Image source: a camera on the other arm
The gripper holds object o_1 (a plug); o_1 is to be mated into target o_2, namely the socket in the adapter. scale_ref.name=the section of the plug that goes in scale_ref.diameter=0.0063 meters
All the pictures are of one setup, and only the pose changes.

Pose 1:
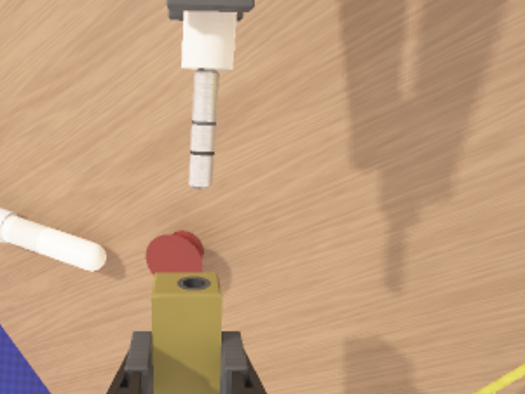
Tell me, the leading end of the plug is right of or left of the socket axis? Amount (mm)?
right, 1.6 mm

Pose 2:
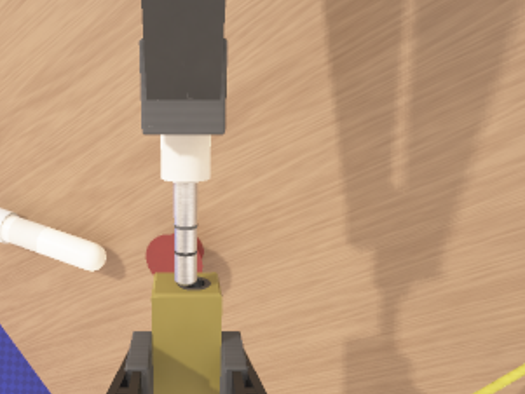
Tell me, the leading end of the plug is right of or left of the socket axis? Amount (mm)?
left, 2.3 mm

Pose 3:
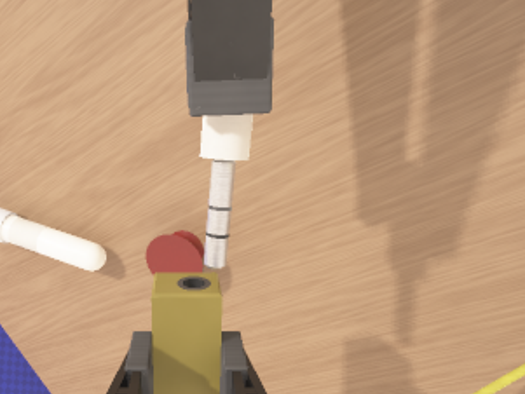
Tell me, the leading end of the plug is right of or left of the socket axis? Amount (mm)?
right, 5.9 mm

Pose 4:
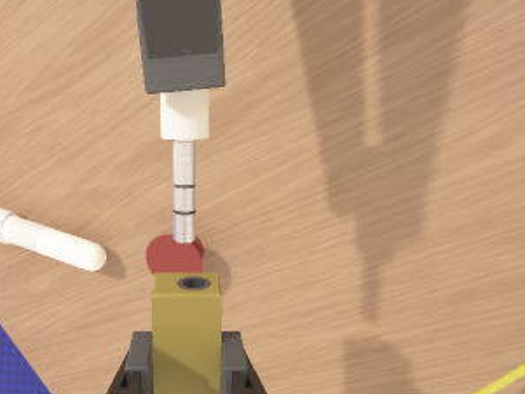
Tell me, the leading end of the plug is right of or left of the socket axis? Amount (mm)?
left, 2.7 mm

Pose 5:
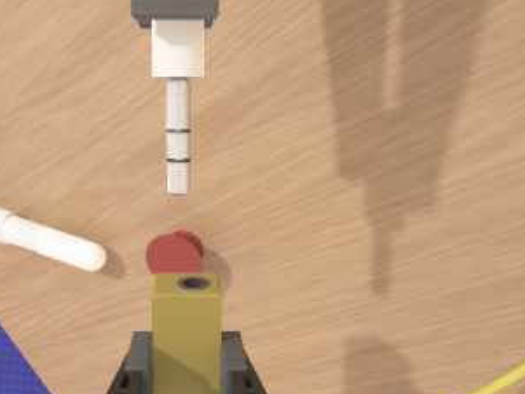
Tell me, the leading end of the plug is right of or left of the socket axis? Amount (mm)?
left, 4.2 mm

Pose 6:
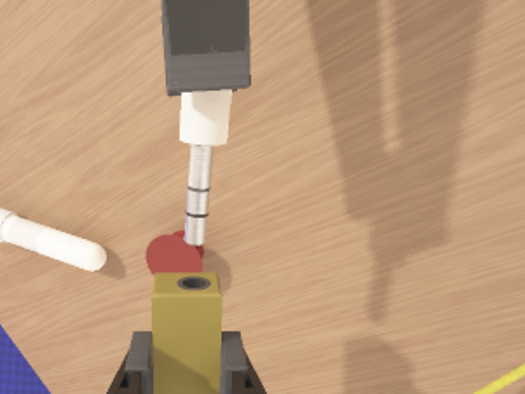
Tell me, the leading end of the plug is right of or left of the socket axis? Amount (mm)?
right, 0.2 mm

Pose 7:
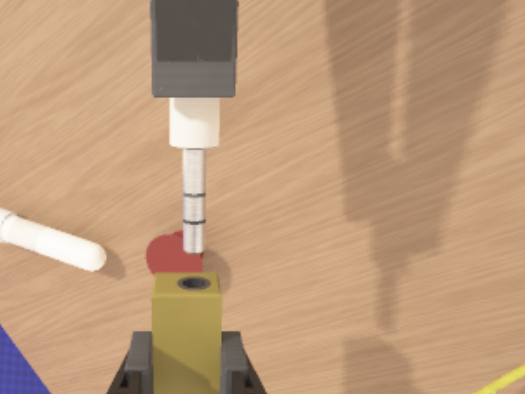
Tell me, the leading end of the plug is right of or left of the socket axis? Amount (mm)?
0.0 mm

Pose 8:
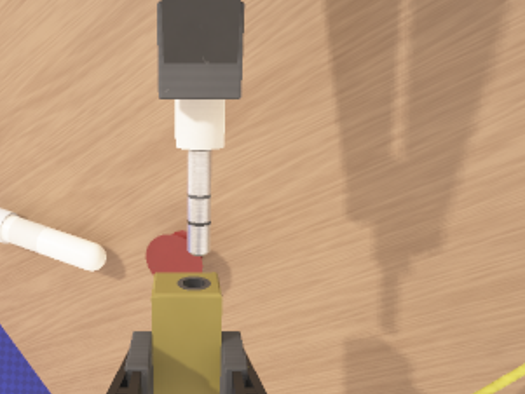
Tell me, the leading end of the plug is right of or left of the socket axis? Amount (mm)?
right, 1.4 mm
